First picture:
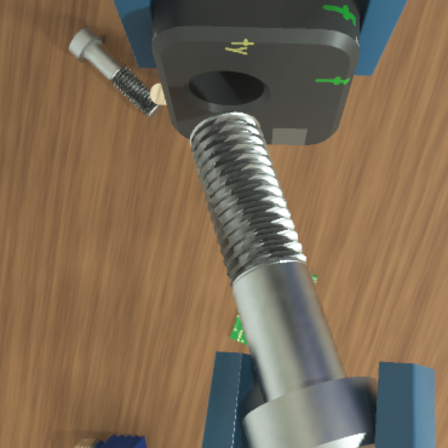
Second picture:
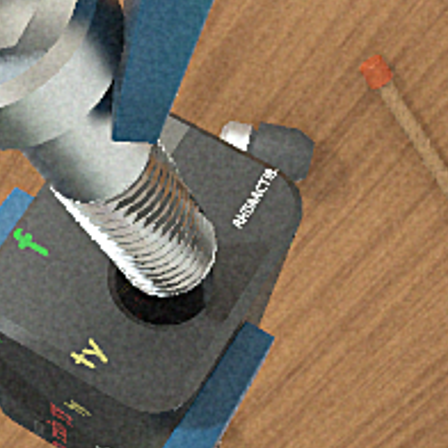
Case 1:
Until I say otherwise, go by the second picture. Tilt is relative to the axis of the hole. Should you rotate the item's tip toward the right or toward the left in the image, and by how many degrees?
Toward the left, 20.3°

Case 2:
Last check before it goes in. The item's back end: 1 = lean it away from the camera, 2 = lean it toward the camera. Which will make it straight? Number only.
1
